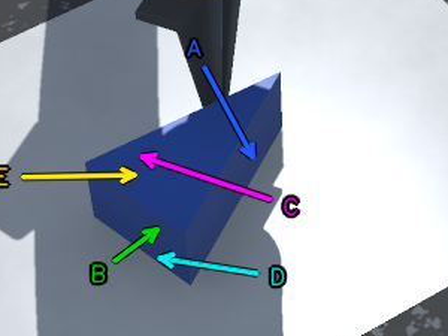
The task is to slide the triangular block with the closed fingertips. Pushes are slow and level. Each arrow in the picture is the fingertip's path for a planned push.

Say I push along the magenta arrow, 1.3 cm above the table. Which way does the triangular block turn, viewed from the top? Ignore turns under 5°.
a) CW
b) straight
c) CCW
c
